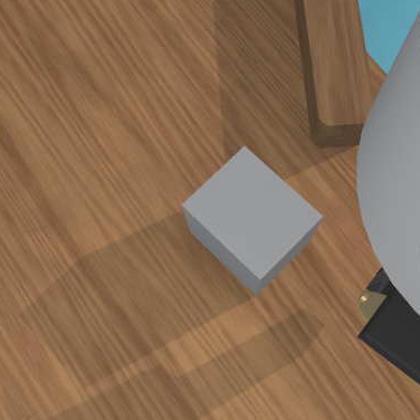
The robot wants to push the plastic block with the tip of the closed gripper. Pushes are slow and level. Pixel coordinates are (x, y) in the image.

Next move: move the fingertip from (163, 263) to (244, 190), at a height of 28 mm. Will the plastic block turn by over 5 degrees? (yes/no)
yes
